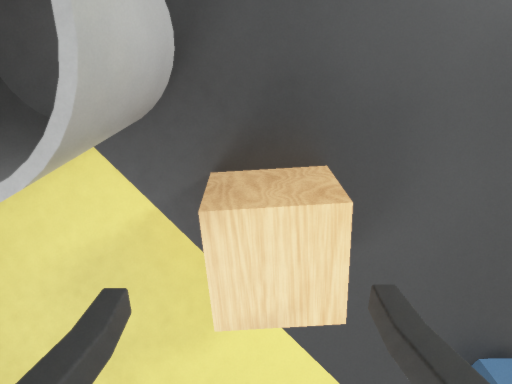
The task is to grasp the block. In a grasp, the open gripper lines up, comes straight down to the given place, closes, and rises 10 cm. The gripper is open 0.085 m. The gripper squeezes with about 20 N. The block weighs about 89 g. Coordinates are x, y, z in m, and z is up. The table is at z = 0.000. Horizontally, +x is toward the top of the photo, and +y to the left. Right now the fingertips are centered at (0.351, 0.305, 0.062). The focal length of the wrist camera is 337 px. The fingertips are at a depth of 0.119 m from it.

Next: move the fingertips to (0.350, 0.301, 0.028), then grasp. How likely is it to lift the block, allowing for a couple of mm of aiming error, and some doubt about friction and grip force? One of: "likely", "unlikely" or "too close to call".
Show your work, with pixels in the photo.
Open fingertips: (164, 250) and (353, 248)
Their height above the table: 0.028 m
Way in: clear.
The fingers overlap it by 0.017 m from their tips.
Width at the pads: 0.057 m
Once gripped, the pads press on it head-on.
Weight: about 89 g
Center of mass: (274, 243), 0.000 m horizontally from the middle of where it's gripped
The pads can hold that.
Answer: likely

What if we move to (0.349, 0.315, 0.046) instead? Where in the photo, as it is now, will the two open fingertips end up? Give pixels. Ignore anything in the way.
(118, 278) and (331, 275)

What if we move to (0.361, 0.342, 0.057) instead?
(25, 271) and (266, 268)

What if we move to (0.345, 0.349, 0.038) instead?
(45, 275) and (246, 273)

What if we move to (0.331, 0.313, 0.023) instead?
(145, 279) and (320, 277)

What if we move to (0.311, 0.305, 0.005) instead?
(173, 290) and (326, 288)

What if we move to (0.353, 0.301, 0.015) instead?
(169, 232) and (346, 230)

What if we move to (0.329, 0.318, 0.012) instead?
(142, 269) and (307, 267)
